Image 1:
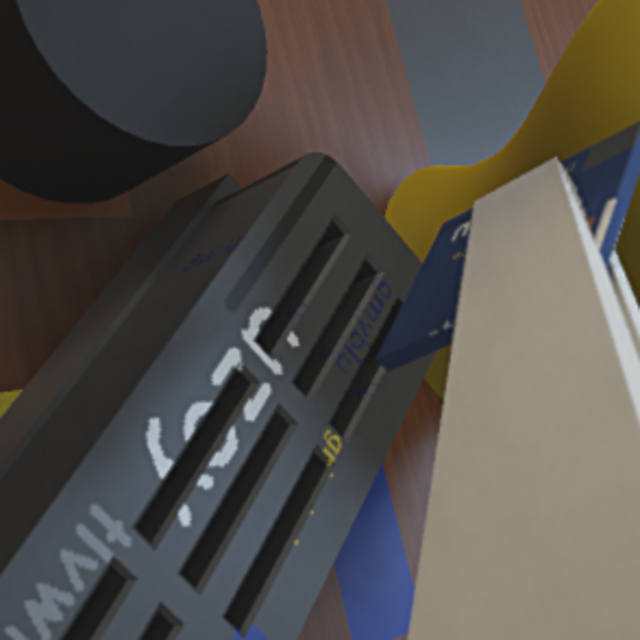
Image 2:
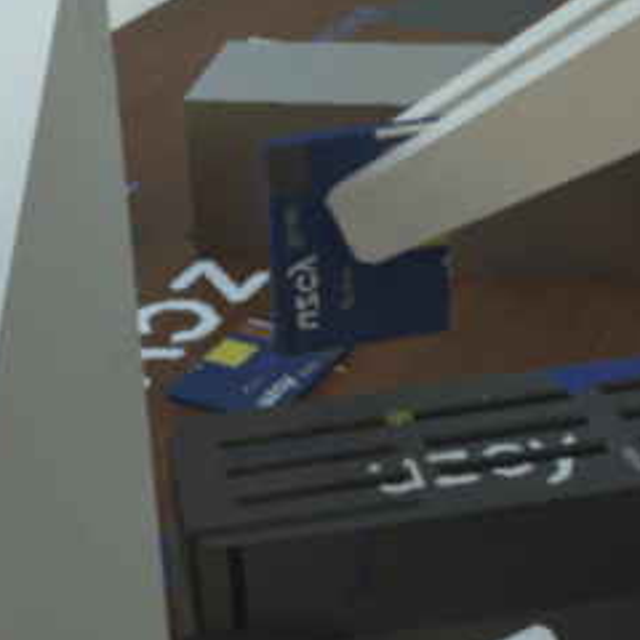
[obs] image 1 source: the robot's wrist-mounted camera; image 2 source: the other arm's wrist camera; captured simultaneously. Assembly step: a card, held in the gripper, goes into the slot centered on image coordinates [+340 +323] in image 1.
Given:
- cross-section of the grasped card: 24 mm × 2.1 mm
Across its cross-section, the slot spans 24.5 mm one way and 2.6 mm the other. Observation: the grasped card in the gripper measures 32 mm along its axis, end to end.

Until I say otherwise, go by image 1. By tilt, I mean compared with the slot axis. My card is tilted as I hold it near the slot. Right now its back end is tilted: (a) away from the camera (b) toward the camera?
b
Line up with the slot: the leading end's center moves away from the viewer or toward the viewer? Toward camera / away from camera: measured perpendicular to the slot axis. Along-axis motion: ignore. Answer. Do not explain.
away
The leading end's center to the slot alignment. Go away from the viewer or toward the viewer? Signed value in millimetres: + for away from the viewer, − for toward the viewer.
8
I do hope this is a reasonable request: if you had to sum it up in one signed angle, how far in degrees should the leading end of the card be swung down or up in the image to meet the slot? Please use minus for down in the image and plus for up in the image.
+3°
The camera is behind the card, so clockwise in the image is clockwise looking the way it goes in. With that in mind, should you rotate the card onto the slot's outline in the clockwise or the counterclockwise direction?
Rotate it in the clockwise direction.
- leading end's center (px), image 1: [415, 294]
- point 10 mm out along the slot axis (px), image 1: [394, 302]
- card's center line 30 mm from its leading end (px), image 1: [610, 200]
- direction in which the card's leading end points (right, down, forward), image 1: [-0.69, 0.40, 0.60]
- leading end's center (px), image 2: [361, 341]
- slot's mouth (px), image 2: [312, 458]
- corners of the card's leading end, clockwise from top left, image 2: [274, 350], [443, 324], [448, 332], [277, 358]
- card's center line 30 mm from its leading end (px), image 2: [358, 143]
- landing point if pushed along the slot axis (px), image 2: [366, 465]
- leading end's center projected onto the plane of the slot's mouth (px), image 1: [300, 340]
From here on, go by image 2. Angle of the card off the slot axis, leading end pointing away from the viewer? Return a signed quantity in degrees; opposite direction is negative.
3
